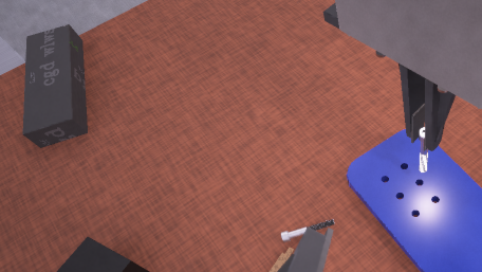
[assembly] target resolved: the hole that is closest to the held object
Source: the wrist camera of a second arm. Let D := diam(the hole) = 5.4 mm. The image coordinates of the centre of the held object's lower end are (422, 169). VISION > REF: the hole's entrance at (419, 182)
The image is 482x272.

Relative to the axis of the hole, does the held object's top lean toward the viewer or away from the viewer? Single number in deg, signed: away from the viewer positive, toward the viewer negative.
1
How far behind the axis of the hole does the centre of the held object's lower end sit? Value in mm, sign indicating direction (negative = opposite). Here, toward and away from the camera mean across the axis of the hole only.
-0.7
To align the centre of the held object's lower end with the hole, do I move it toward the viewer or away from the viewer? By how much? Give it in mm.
away, 0.7 mm
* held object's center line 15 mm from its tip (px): (423, 155)
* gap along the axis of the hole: 17.2 mm
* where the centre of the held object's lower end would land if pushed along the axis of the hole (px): (422, 183)
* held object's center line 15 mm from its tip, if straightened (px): (423, 156)
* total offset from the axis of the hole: 2.0 mm
